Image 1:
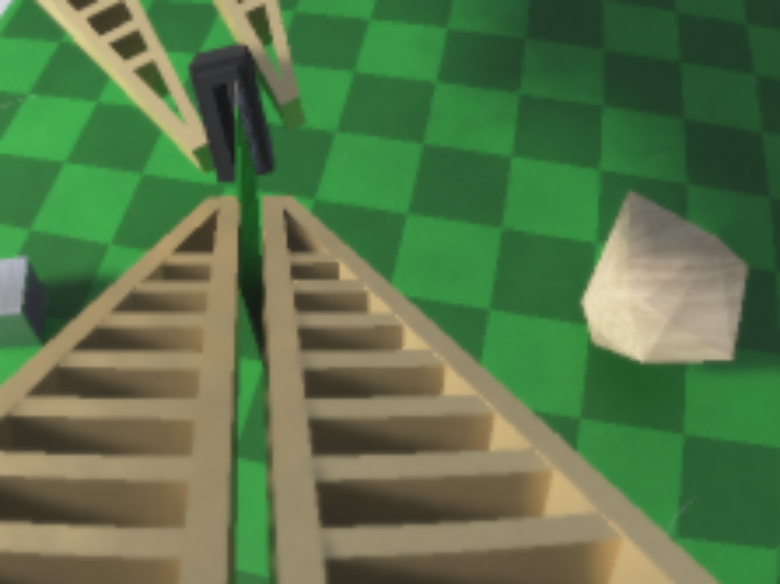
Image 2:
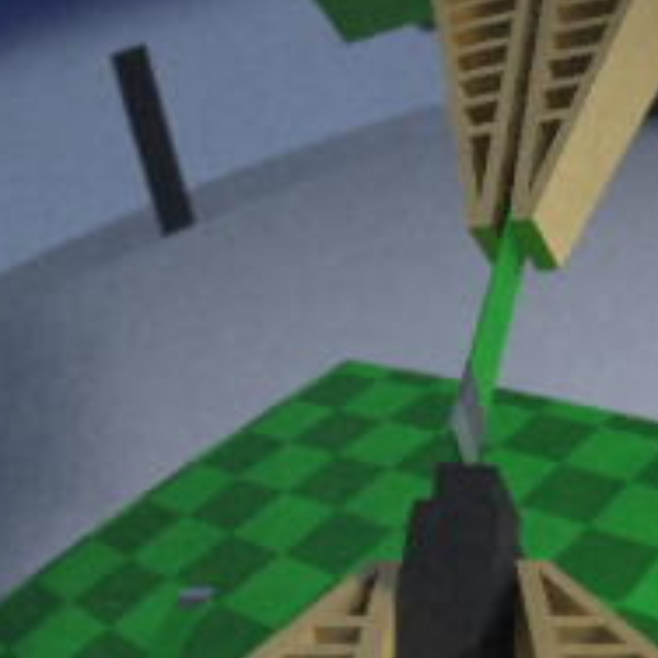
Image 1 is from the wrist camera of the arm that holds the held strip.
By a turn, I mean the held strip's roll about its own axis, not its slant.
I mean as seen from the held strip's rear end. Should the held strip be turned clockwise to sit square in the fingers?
Yes

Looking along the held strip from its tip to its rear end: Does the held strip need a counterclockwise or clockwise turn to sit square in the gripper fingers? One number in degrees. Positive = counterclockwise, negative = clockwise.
+13

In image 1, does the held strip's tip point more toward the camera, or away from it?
Away

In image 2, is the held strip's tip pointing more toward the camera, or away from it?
Toward

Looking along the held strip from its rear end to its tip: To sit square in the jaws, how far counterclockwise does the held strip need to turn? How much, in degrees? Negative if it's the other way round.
-13
